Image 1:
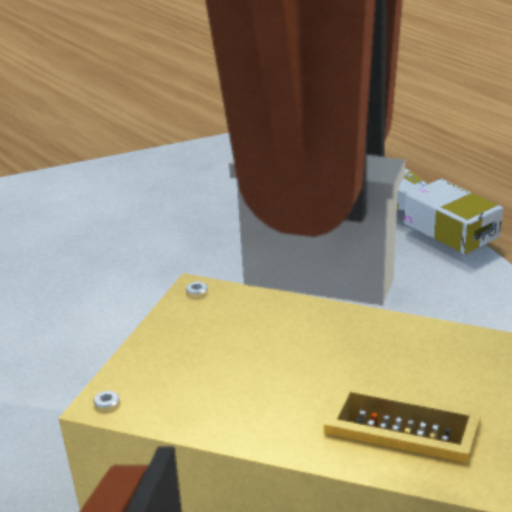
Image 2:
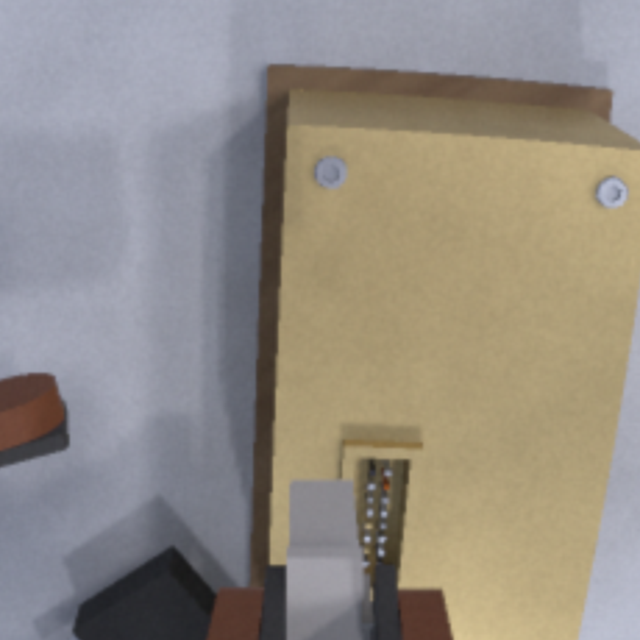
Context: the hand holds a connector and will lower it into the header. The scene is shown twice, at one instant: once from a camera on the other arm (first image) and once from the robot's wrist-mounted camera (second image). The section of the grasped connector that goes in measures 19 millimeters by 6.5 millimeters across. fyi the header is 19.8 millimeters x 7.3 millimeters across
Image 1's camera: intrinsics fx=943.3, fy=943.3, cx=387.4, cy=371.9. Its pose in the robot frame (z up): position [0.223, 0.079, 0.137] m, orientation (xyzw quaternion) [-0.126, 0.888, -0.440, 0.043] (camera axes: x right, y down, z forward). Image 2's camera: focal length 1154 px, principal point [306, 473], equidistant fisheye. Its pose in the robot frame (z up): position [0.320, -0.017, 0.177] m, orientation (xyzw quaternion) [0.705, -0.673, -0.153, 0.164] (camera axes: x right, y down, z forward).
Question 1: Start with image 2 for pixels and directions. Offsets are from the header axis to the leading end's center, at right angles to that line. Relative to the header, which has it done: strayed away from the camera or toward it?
toward

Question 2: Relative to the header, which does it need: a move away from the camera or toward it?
away

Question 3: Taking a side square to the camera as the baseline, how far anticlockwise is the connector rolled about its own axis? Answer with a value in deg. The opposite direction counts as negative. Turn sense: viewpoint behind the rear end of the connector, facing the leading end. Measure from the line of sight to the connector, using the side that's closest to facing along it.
-2

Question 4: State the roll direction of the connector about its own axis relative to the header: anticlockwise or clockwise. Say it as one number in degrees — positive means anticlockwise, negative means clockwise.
3

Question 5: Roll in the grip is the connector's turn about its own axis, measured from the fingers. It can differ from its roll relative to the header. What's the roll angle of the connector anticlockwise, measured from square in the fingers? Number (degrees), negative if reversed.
0

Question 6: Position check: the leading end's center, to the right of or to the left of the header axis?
left

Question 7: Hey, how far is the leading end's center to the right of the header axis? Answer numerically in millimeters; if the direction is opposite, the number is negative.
-7.0

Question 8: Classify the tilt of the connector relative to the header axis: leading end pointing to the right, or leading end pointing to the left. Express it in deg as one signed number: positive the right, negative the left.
0

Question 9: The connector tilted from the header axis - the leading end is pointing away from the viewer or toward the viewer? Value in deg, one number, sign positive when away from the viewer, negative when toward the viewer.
0

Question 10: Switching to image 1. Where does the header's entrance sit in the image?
[403, 417]

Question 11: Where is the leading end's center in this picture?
[319, 283]

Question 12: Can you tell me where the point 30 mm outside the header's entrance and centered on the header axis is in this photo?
[413, 251]

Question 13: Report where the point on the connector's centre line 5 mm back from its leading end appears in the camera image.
[318, 251]

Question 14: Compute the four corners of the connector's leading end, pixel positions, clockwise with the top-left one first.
[259, 262], [393, 281], [383, 307], [243, 286]

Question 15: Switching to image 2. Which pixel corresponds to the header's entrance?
[377, 525]

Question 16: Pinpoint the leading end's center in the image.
[321, 557]

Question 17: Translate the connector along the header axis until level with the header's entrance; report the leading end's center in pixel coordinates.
[317, 449]

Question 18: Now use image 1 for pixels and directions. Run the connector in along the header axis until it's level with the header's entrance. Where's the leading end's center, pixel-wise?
[321, 438]
